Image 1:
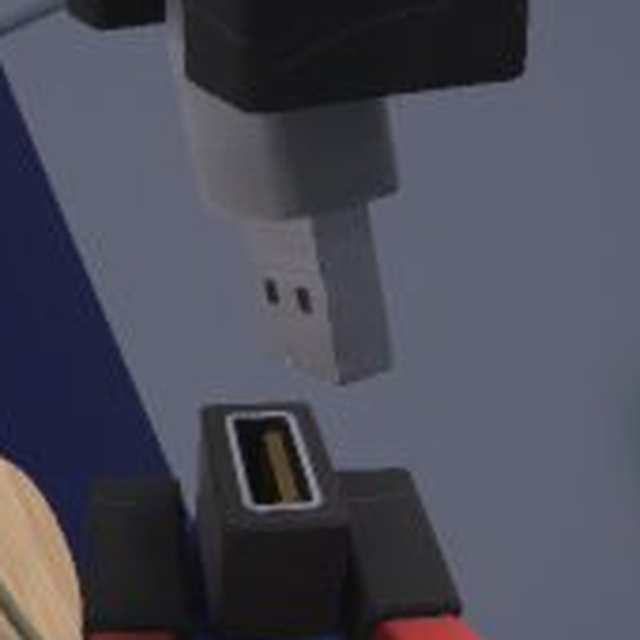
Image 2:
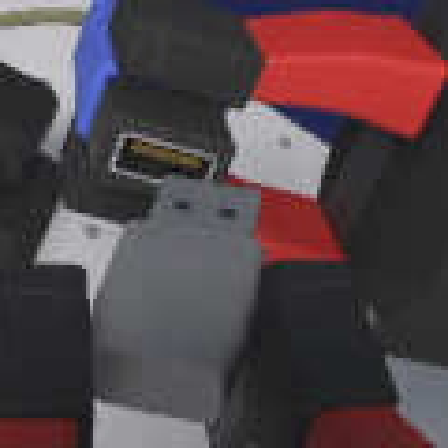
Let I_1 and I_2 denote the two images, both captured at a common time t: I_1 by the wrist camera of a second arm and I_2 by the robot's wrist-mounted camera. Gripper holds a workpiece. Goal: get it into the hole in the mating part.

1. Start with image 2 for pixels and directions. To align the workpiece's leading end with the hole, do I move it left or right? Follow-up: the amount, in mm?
left, 5 mm
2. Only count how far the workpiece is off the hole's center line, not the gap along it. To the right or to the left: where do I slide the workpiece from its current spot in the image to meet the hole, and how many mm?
To the left, 5 mm
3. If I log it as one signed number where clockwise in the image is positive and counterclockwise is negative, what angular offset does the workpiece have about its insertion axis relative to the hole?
-16.5°
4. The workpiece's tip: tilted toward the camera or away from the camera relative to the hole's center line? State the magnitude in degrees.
toward, 1.7 degrees
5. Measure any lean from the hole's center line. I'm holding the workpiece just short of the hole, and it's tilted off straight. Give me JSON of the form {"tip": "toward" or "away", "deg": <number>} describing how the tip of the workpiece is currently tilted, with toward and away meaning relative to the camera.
{"tip": "toward", "deg": 1.7}
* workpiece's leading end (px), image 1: (327, 361)
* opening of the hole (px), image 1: (270, 458)
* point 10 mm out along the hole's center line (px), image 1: (279, 353)
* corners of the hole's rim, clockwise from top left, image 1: (231, 418), (286, 416), (314, 502), (252, 506)
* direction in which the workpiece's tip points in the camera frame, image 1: [0.21, 0.95, 0.22]
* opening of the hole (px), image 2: (163, 163)
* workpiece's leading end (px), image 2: (211, 196)
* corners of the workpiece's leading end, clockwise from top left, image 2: (164, 173), (262, 189), (258, 219), (162, 203)
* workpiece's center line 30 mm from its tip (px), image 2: (156, 374)
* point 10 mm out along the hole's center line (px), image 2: (172, 202)
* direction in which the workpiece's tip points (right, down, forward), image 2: [0.29, -0.51, 0.81]
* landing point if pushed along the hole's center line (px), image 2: (199, 153)
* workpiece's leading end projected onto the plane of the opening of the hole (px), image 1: (313, 485)
